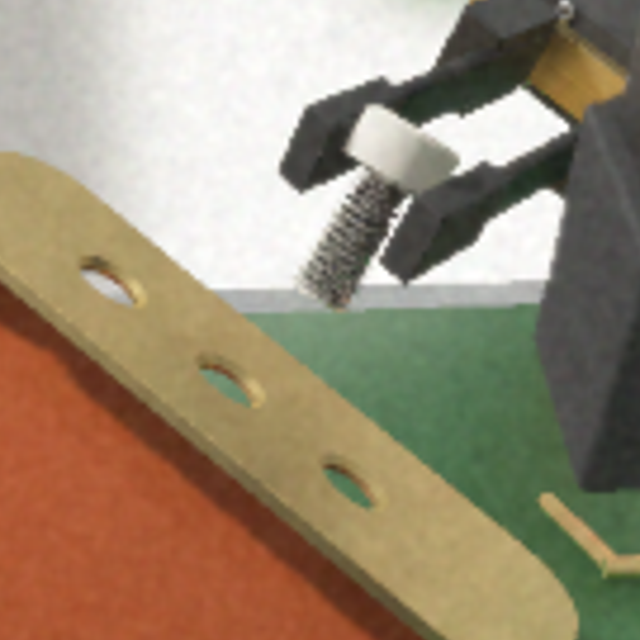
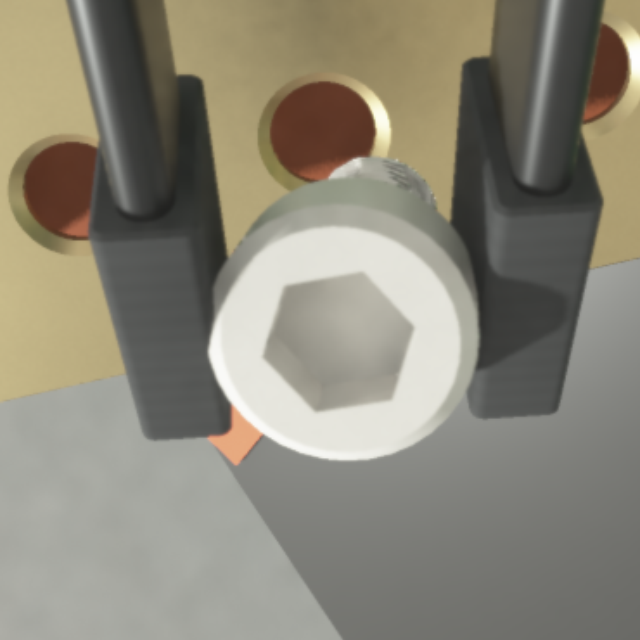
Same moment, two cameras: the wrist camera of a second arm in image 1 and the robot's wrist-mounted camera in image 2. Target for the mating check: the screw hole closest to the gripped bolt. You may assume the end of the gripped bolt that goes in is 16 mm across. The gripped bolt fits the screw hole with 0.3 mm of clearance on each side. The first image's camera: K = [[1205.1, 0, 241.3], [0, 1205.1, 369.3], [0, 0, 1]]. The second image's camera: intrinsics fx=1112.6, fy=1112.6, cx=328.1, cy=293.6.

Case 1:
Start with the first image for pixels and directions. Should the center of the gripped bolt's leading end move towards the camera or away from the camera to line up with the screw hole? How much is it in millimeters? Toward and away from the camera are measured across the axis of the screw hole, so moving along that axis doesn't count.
2.2 mm away

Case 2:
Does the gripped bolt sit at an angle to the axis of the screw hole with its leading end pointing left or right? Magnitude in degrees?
6° right

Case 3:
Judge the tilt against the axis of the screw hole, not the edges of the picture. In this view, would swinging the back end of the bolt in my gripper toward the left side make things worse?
Yes

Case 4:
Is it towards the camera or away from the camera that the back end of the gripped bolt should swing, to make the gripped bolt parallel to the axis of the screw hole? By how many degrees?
10° towards

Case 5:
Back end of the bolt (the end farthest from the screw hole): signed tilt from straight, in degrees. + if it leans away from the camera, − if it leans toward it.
10°
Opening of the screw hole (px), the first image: (231, 379)
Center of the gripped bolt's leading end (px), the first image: (318, 297)
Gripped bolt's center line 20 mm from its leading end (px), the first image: (361, 224)
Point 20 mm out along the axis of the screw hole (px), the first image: (275, 318)
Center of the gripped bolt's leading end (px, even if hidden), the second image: (377, 215)
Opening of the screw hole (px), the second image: (323, 137)
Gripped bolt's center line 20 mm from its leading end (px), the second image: (363, 261)
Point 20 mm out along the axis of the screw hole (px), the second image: (329, 183)
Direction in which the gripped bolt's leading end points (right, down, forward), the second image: [0.12, -0.32, 0.94]
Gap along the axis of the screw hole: 31.4 mm
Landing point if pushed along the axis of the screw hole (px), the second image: (360, 138)
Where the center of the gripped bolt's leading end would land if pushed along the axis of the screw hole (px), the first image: (245, 394)
